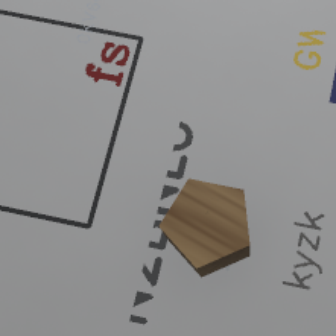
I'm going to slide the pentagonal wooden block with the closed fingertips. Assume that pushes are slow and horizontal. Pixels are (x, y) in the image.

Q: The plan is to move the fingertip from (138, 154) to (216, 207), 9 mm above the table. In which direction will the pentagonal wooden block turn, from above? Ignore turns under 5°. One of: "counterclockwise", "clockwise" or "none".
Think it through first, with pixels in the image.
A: In the image, it goes mostly right.
The center of mass is at (209, 228).
The push's line passes above the center of mass.
Pushing right, above the center of mass, turns it clockwise.
Answer: clockwise
